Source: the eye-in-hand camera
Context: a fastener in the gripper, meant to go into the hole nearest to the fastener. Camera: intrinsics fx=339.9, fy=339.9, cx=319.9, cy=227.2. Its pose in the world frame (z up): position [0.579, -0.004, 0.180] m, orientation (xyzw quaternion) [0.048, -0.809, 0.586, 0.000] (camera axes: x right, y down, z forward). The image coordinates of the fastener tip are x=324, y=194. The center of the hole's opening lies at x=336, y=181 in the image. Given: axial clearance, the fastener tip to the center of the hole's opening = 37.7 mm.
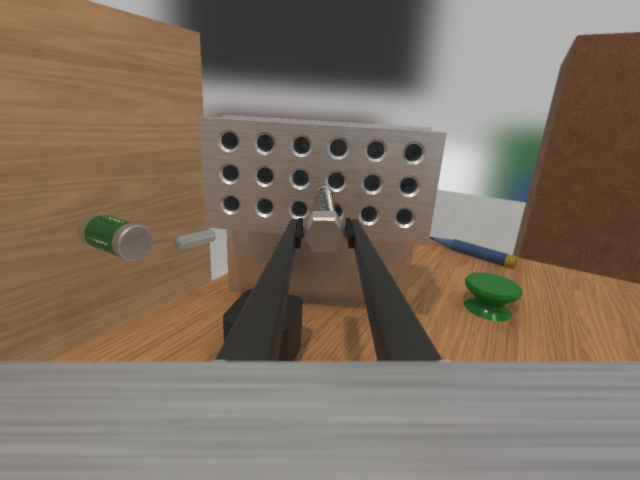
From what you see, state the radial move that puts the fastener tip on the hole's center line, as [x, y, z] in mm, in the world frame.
[-5.7, 0.0, 2.5]
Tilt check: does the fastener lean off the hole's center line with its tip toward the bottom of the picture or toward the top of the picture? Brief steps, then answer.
Tip at x=324, y=194
50 mm back along its center line: x=324, y=223
If it were straight, that would be at x=318, y=216
The difference has a component of 7.8 px toward the bottom of the picture
At about 1.88 px/mm, that's 7.8 / 1.88 = 4.1 mm
Its rear end leans asin(4.1 / 50) = 5° that way, so its tip points toward the top of the picture
Answer: up
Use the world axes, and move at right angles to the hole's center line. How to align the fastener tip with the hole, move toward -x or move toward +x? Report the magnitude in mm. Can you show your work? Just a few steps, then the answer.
Move to the right ≈ 5.9 mm, along [-1.00, 0.00, 0.06]
Move toward the bottom of the picture ≈ -2.2 mm, along [-0.06, 0.00, -1.00]
x: 5.9 × -1.0 + -2.2 × -0.06 = -5.8 mm
Answer: 5.8 mm -x
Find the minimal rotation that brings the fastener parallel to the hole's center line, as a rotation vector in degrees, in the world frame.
[5, 0, -4]
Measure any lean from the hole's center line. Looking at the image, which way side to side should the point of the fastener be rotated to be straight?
Right
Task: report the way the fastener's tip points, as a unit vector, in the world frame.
[0.06, -0.99, 0.08]
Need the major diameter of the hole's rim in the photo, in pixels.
17
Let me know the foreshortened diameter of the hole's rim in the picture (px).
17
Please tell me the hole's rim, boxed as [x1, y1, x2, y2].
[327, 172, 344, 189]
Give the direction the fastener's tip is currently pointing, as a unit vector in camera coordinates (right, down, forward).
[0.02, -0.39, 0.92]
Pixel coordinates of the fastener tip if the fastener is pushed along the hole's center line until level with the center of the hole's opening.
x=328, y=183
